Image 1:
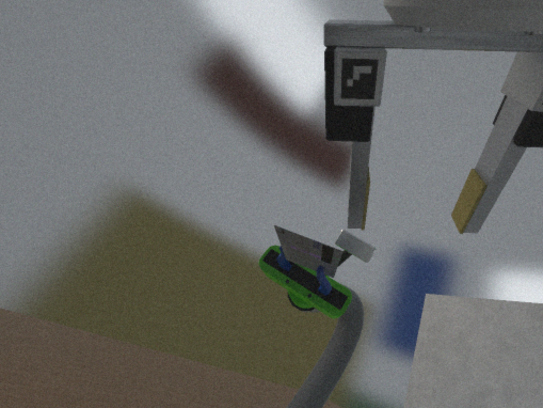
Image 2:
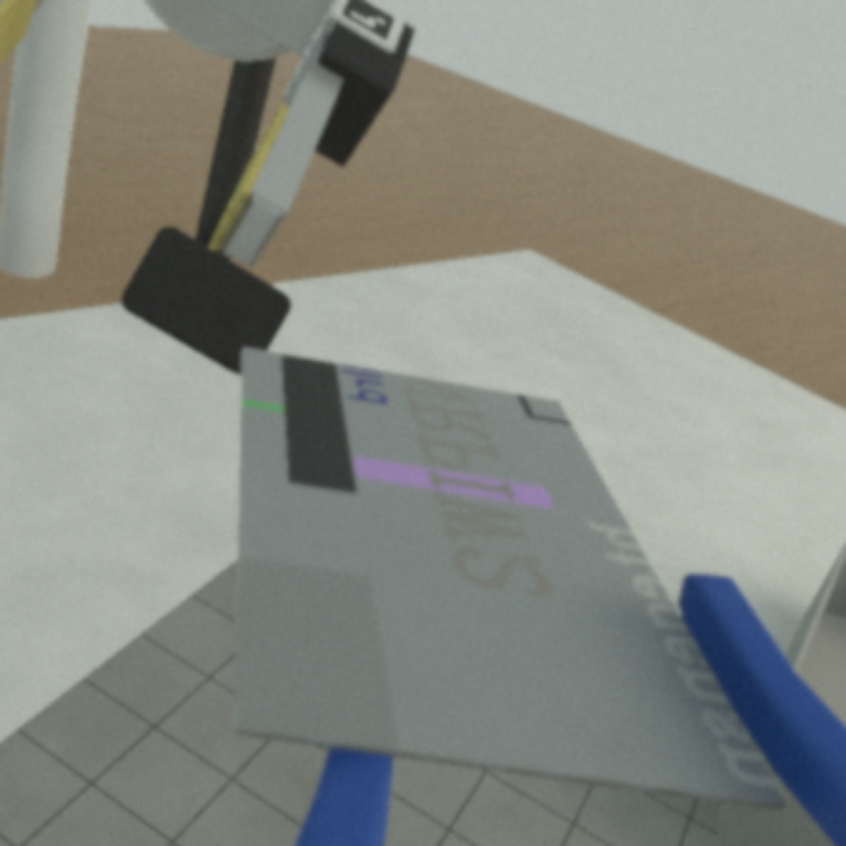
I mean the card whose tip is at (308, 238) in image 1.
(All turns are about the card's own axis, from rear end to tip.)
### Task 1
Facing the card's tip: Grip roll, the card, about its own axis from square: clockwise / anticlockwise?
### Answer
anticlockwise
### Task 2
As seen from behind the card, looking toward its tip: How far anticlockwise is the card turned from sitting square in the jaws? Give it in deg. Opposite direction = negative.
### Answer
-11
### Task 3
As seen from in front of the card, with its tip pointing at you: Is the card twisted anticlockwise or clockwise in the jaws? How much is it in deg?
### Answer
11° anticlockwise
